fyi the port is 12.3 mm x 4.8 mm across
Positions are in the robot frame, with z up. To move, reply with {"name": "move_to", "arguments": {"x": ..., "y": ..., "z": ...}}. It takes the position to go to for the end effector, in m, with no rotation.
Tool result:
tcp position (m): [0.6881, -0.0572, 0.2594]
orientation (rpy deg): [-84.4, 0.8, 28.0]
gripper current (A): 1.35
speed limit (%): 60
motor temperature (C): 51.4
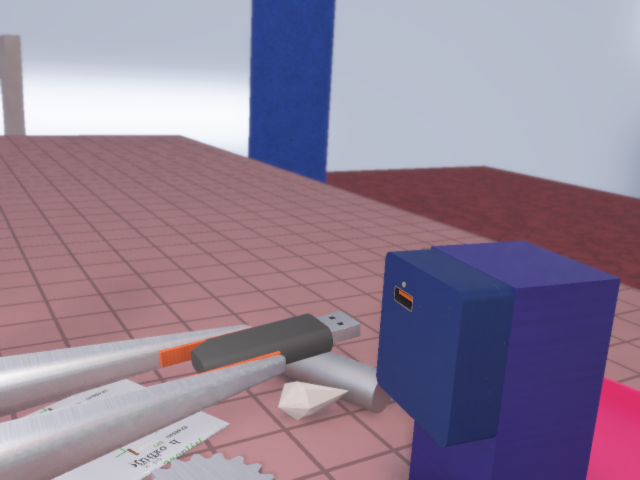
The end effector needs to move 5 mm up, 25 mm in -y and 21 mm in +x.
{"name": "move_to", "arguments": {"x": 0.7091, "y": -0.0822, "z": 0.2644}}

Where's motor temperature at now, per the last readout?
51.4 C
